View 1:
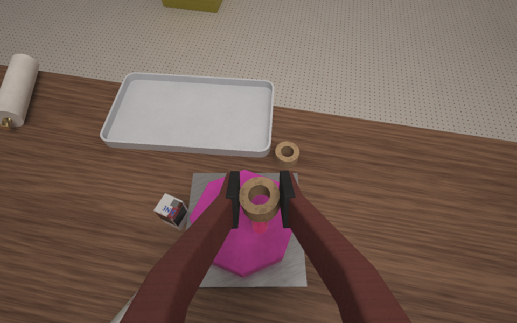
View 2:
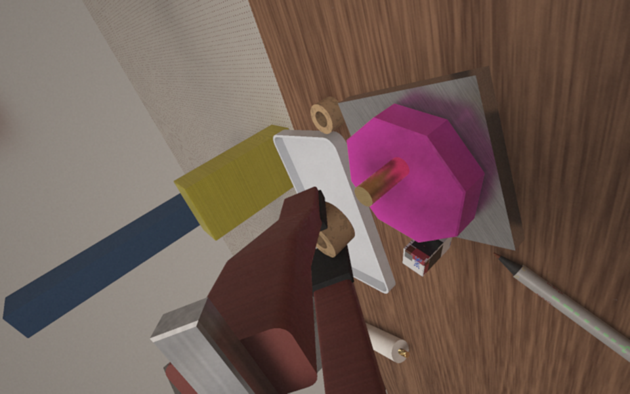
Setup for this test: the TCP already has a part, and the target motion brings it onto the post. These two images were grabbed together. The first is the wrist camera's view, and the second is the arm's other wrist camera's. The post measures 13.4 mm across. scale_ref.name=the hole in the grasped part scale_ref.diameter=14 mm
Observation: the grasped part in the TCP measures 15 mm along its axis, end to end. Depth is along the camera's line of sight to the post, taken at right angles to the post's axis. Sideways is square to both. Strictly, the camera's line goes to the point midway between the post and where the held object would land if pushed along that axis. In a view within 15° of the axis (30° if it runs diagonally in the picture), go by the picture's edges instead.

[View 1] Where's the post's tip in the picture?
(260, 212)
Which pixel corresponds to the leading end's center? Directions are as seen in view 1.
(261, 204)
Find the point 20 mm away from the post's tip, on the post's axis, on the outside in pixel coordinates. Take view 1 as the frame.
(260, 203)
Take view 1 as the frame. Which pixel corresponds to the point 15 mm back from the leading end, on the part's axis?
(259, 194)
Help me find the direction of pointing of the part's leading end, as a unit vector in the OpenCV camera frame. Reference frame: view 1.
[0.09, 0.52, 0.85]
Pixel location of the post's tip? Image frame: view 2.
(363, 196)
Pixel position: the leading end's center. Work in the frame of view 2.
(337, 219)
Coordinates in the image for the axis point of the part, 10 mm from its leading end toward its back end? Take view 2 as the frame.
(324, 232)
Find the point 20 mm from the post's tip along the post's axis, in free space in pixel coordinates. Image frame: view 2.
(338, 216)
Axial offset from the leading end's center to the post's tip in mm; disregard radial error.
22.6 mm
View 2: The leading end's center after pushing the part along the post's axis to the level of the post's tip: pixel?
(365, 197)
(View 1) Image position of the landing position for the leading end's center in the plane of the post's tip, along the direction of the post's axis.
(260, 215)
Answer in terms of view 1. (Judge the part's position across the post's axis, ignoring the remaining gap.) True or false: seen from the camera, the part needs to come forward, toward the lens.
False
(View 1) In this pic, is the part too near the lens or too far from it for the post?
Too near
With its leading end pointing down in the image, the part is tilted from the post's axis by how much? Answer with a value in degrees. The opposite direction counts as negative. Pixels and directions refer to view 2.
-4
